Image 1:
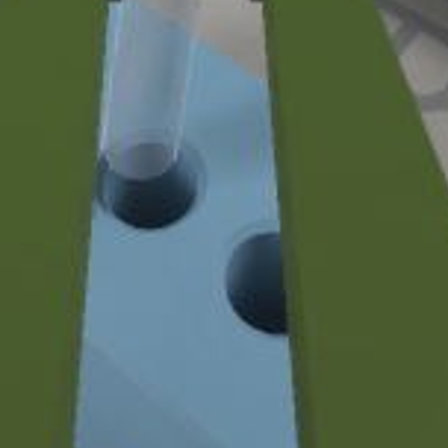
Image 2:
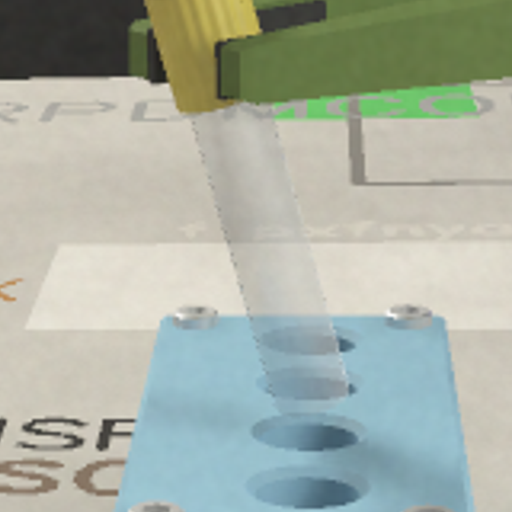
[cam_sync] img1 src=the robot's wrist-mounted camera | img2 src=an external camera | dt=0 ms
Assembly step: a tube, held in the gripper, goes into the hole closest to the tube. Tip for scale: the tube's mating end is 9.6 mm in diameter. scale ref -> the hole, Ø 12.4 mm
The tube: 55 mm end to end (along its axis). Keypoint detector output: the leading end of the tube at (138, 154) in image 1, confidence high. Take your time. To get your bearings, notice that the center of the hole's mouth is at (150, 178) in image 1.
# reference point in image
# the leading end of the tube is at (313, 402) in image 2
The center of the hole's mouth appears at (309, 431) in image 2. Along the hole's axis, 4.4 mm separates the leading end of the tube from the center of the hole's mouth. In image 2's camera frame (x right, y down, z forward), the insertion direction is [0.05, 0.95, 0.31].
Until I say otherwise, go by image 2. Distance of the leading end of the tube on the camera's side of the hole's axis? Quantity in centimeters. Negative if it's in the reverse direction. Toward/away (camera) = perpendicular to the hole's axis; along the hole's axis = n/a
+0.1

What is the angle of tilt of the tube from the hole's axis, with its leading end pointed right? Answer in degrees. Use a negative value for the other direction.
+15

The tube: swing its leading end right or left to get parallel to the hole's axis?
Left
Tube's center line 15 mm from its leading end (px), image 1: (152, 56)
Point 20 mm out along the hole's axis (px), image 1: (147, 77)
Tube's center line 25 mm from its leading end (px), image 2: (260, 216)
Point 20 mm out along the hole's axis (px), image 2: (309, 278)
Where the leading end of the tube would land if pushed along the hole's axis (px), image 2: (313, 435)
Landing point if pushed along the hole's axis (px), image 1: (139, 175)

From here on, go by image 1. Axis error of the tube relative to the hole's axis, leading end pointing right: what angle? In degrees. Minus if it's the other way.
-8

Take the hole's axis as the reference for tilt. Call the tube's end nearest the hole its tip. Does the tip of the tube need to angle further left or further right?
Further right
